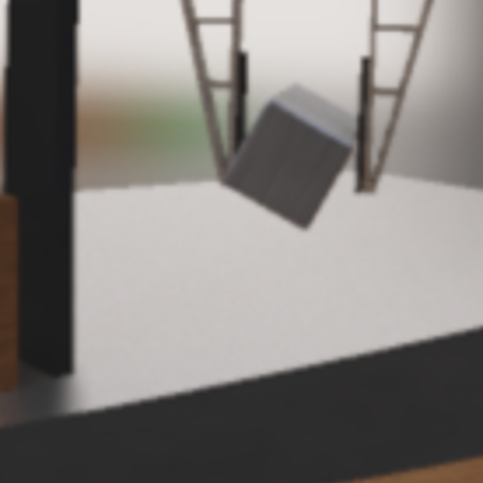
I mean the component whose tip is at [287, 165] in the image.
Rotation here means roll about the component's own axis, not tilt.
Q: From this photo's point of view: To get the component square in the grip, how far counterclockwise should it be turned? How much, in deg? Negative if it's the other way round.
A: 27
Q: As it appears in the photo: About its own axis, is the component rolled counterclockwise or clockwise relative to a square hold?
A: Clockwise
